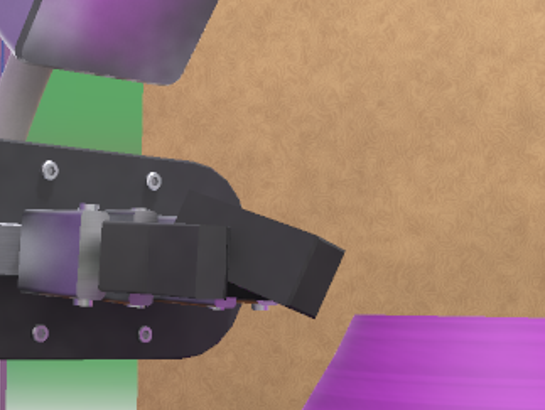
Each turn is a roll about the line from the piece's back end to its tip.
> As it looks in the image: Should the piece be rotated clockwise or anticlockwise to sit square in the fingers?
anticlockwise

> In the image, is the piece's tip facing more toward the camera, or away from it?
toward

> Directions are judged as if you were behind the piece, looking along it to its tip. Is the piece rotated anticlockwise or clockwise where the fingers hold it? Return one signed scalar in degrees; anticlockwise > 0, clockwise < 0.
17

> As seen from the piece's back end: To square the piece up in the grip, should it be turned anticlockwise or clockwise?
clockwise
